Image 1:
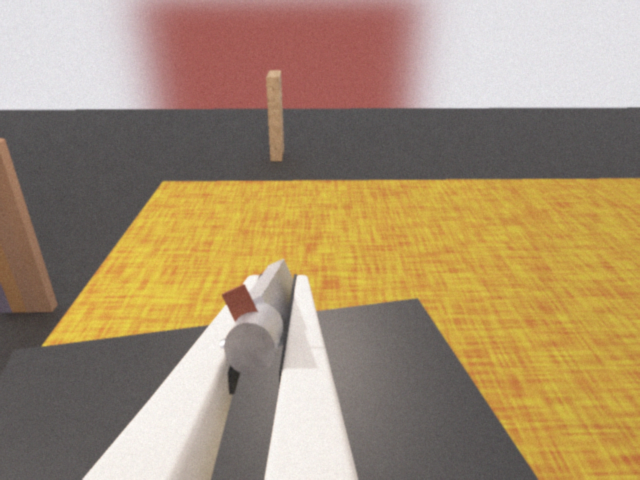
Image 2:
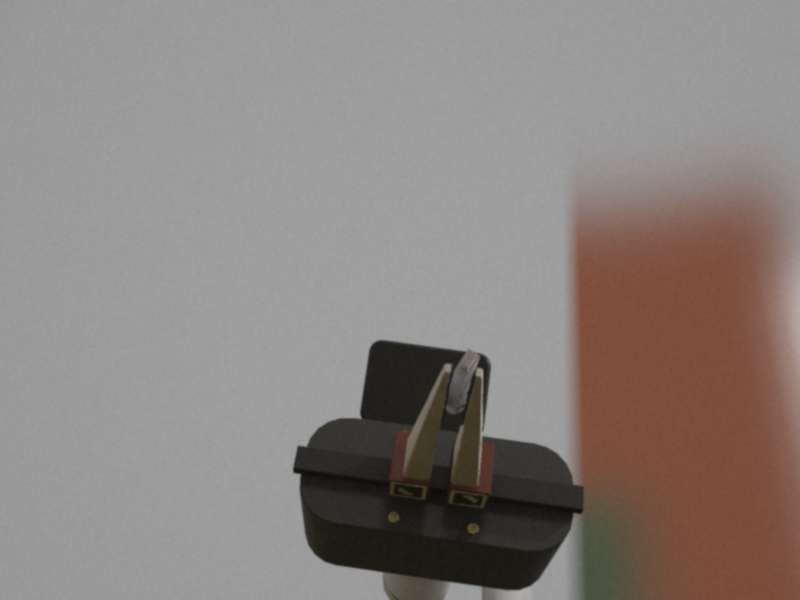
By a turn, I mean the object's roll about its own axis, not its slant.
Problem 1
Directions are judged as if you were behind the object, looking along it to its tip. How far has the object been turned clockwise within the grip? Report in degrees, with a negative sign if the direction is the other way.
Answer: -24.4

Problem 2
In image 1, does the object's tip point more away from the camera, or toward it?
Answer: away

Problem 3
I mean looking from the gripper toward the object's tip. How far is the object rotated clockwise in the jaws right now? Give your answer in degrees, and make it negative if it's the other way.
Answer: -24.4

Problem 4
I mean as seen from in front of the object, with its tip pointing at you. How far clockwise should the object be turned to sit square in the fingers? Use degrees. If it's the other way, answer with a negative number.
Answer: -24.4

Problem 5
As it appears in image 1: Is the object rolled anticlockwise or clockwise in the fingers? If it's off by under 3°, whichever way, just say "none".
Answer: anticlockwise
